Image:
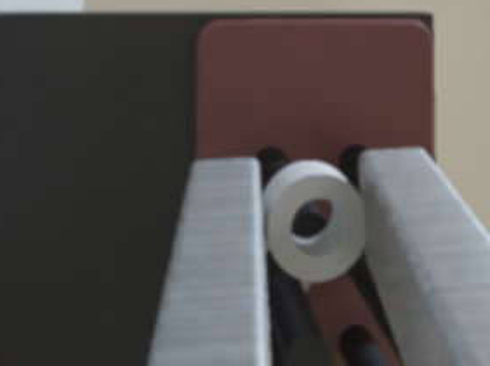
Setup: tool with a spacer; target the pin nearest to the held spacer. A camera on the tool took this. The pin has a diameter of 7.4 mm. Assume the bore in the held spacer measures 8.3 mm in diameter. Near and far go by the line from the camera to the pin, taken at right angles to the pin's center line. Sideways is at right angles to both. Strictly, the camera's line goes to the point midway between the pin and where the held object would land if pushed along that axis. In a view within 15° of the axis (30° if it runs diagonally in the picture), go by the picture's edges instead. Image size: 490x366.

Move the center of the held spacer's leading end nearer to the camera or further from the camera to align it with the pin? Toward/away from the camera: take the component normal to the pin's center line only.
Further

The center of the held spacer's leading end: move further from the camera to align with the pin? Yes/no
Yes
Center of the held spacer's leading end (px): [306, 210]
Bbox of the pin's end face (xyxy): [285, 212, 331, 261]
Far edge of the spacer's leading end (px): [330, 252]
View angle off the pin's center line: 23°
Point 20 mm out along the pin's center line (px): [339, 294]
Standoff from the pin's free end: 0.4 mm
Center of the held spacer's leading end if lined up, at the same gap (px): [309, 237]
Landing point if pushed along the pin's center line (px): [306, 209]
